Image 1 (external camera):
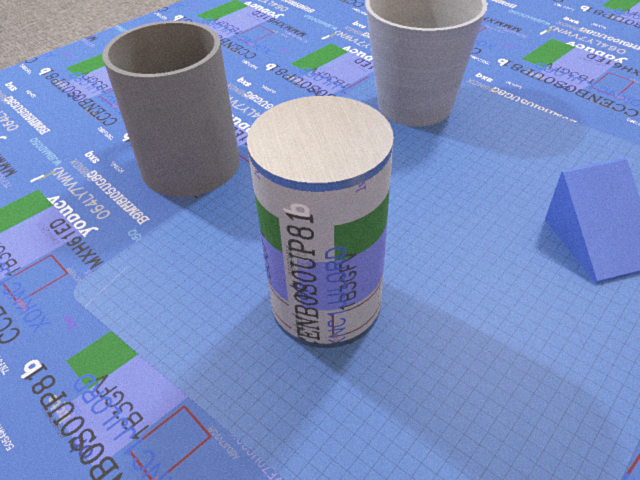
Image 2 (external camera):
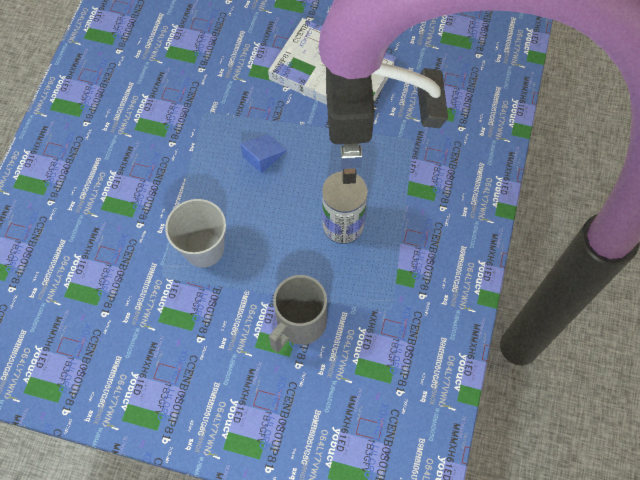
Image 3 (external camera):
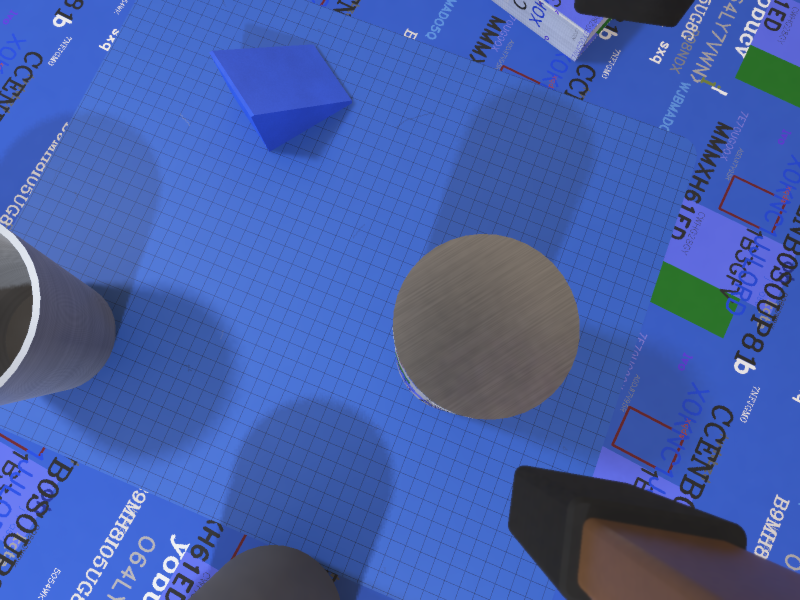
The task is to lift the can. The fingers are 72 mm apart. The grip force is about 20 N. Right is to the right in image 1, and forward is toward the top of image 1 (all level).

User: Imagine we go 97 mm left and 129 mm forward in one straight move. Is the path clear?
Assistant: Yes
